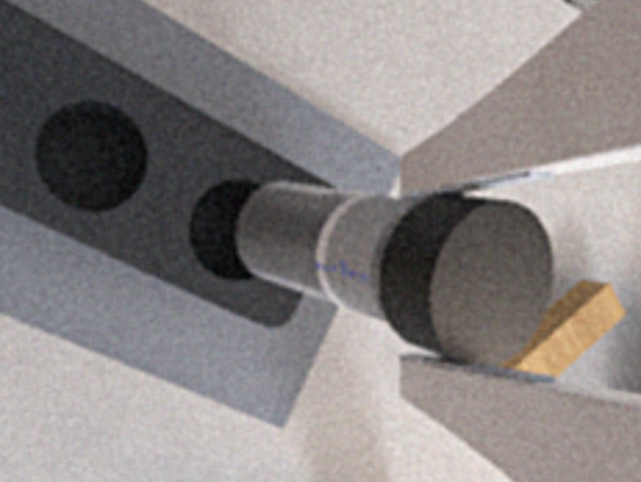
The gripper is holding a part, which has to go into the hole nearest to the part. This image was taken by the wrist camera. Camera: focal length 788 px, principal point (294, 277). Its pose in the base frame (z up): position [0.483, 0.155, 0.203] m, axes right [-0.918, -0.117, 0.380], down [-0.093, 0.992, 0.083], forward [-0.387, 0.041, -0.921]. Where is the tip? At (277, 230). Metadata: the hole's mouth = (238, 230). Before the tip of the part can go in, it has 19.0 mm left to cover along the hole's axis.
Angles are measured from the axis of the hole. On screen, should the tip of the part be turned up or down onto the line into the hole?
down
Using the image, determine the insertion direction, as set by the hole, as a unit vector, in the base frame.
[0.00, 0.00, -1.00]
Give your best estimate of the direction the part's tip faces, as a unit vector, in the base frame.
[0.18, -0.08, -0.98]
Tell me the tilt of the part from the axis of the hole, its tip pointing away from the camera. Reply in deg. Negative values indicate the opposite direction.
-10
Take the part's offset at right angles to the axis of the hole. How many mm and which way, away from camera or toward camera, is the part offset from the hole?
2.2 mm away from the camera.
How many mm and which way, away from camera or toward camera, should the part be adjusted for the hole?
2.2 mm toward the camera.
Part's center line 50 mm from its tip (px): (444, 272)
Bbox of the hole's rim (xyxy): [188, 179, 285, 281]
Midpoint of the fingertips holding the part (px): (408, 277)
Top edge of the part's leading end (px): (283, 186)
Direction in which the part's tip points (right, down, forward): [-0.53, -0.18, 0.83]
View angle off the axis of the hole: 18 degrees
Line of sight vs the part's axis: 32 degrees
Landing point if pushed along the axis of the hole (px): (247, 228)
